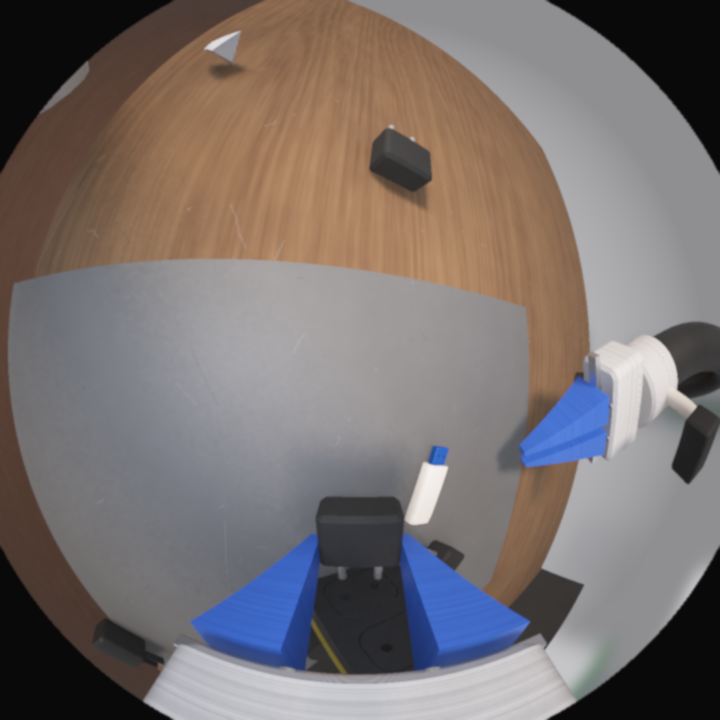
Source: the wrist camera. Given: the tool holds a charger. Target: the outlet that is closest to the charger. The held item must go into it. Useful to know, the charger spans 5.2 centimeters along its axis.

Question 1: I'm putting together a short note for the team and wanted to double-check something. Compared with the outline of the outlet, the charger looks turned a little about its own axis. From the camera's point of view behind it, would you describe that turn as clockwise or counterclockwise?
Clockwise
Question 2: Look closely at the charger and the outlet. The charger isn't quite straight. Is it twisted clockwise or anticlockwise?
clockwise
